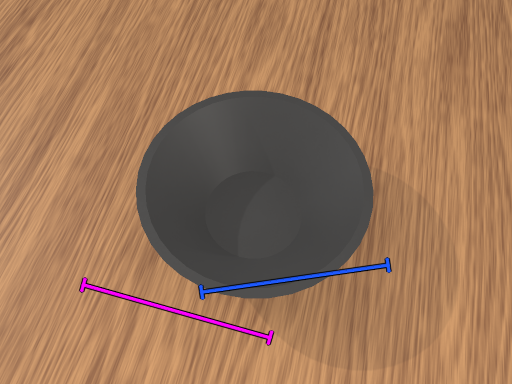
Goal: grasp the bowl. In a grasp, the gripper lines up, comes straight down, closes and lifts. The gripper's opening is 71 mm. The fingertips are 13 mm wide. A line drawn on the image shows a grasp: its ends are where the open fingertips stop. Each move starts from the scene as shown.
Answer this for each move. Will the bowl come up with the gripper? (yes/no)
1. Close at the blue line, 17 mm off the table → no
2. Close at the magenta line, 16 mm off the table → no
